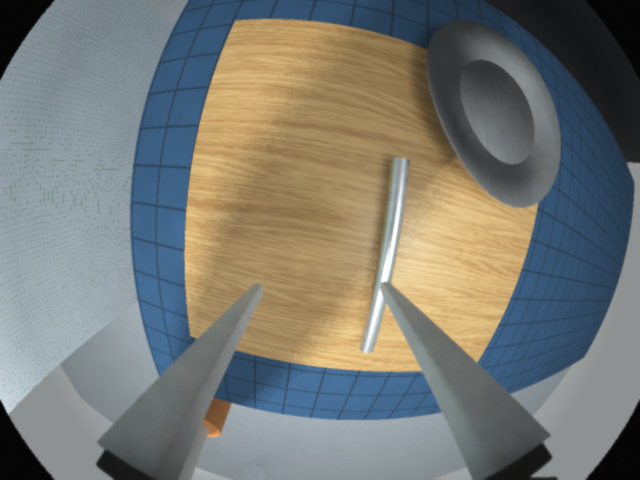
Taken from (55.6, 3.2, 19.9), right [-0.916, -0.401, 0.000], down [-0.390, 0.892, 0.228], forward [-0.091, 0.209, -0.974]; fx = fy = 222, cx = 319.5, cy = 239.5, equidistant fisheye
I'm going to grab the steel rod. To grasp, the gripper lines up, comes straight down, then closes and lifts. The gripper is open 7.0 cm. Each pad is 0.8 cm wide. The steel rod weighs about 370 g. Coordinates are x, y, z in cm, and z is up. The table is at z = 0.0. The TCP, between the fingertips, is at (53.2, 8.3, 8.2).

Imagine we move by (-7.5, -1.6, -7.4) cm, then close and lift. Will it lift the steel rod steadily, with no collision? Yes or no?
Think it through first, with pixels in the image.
Open fingertips: (364, 269) and (431, 265)
Their height above the table: 0.8 cm
Way in: clear.
The fingers overlap it by 1.0 cm from their tips.
Width at the pads: 1.7 cm
Once gripped, the pads press on it head-on.
Weight: about 370 g
Center of mass: (385, 266), 0.3 cm horizontally from the middle of where it's gripped
The pads can hold that.
Answer: Yes

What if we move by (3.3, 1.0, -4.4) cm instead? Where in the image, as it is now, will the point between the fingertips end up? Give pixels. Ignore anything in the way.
(276, 258)

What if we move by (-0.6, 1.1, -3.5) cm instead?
(322, 283)

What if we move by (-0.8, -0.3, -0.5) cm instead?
(335, 285)

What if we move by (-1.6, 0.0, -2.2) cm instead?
(343, 283)

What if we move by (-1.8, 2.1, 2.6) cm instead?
(337, 352)

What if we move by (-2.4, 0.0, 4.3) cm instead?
(373, 349)

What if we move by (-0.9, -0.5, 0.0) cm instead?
(339, 286)
